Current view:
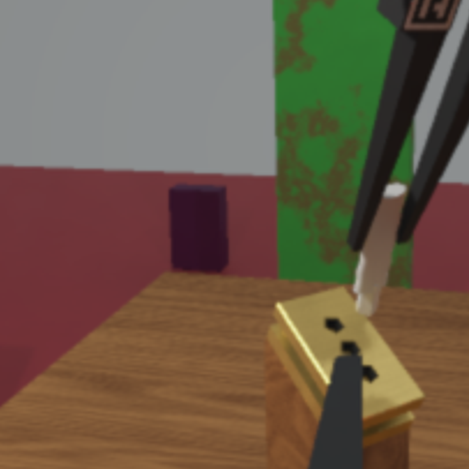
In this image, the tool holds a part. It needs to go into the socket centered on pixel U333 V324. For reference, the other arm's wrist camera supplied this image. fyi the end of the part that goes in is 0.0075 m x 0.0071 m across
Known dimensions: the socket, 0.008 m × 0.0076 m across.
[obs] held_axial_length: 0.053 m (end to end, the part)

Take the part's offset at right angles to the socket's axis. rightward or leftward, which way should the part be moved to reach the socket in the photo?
leftward
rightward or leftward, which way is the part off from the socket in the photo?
rightward
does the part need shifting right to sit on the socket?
no
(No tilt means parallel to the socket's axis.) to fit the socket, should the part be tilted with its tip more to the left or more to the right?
left
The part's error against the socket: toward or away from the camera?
Away
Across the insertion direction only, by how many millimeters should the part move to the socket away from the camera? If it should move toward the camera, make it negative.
-8.7 mm
